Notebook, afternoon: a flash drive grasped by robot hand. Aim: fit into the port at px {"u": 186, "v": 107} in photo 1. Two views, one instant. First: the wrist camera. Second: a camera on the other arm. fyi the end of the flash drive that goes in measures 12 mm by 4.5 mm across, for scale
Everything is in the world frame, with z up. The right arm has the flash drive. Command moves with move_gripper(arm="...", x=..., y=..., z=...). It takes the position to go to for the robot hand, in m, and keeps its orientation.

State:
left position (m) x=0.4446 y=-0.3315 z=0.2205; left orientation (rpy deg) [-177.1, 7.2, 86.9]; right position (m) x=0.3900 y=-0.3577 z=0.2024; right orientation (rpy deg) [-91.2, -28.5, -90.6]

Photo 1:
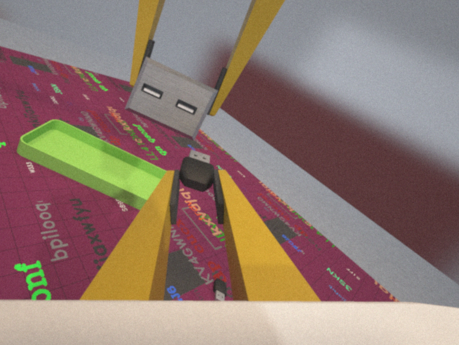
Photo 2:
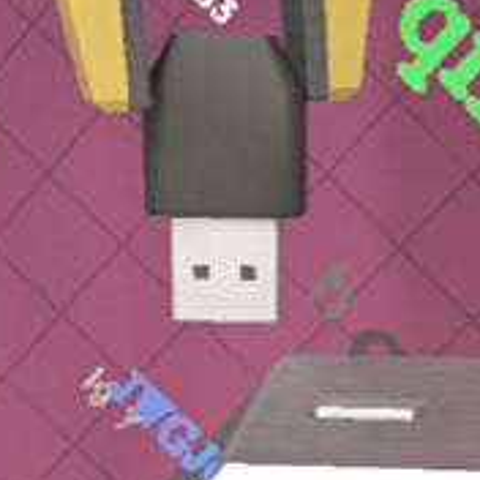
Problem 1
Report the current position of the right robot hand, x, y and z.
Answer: x=0.3900 y=-0.3577 z=0.2024
